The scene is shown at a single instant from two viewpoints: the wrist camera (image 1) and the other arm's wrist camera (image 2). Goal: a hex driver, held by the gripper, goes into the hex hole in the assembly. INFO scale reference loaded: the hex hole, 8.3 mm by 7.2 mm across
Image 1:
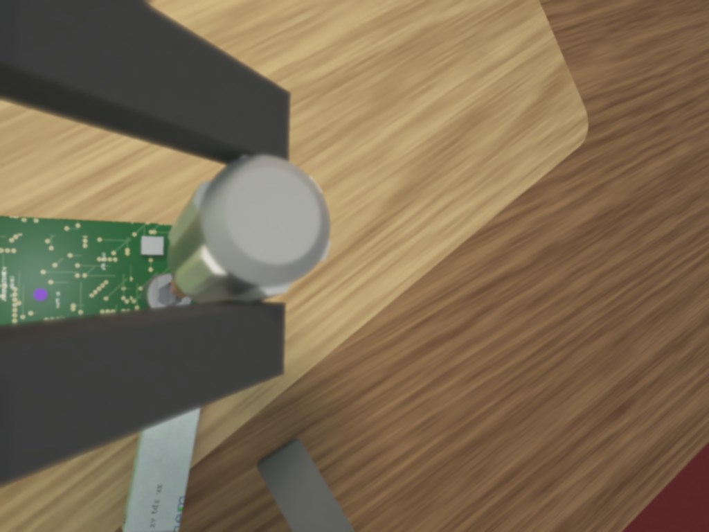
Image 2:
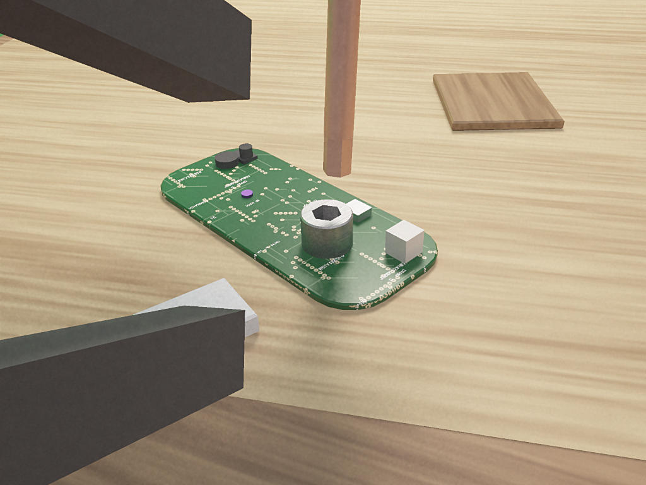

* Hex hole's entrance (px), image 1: (170, 295)
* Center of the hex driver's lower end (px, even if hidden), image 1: (181, 286)
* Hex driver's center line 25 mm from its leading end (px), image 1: (196, 275)
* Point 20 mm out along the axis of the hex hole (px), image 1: (184, 297)
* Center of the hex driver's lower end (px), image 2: (336, 173)
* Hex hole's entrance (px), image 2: (326, 212)
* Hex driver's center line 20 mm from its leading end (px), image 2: (340, 95)
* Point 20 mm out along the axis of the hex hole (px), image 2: (325, 144)
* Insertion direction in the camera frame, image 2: [0.02, 0.82, 0.58]
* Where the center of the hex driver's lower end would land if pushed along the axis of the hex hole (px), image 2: (337, 210)
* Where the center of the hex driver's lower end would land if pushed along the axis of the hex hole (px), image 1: (174, 286)
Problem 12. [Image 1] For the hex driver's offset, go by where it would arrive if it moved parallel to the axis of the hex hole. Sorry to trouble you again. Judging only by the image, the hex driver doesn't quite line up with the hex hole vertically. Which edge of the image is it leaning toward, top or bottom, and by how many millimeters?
Top, 2.8 mm
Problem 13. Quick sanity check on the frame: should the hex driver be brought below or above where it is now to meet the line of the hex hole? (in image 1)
Below
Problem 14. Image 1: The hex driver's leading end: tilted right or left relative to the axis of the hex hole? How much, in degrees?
3.5° right
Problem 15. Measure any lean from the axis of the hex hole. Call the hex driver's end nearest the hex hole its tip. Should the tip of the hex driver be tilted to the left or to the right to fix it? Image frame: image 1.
The tip should be tilted to the left.
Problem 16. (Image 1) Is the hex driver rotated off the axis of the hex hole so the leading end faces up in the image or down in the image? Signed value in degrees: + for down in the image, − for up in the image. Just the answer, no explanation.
7.6
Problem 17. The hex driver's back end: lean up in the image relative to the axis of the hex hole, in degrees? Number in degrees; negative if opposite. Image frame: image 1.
7.6
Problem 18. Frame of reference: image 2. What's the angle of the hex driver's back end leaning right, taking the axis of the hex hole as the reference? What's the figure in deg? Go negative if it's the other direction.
3.0
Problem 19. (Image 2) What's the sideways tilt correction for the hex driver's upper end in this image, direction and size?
Left, 3.0°
